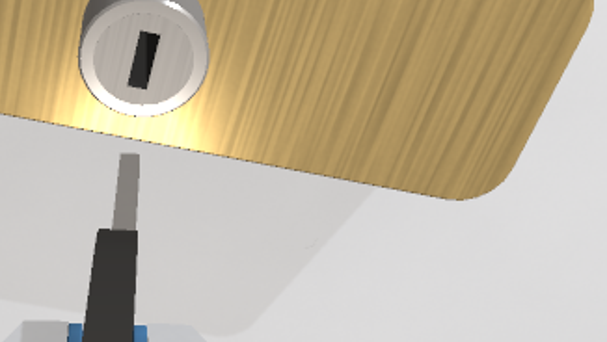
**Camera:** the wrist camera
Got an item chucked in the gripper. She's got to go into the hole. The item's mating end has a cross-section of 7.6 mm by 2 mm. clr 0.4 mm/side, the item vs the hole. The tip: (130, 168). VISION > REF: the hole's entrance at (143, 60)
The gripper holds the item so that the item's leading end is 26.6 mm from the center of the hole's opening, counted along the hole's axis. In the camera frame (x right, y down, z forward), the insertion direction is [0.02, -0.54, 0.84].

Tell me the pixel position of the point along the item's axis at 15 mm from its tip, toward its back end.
(122, 252)
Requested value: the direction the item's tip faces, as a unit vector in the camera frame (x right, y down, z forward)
[0.06, -0.54, 0.84]
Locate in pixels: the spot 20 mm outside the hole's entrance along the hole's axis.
(143, 133)
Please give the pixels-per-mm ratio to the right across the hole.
7.4
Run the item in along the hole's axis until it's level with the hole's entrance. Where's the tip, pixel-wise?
(132, 65)
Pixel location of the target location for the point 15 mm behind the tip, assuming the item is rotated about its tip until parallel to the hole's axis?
(128, 251)
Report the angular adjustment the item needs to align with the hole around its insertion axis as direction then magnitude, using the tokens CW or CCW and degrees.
CW 10
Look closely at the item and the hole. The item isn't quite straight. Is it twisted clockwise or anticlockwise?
anticlockwise
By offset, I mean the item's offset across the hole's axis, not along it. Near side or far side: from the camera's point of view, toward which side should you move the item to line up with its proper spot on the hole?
Near side
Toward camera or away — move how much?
0.7 mm toward the camera.
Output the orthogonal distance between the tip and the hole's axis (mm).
1.7
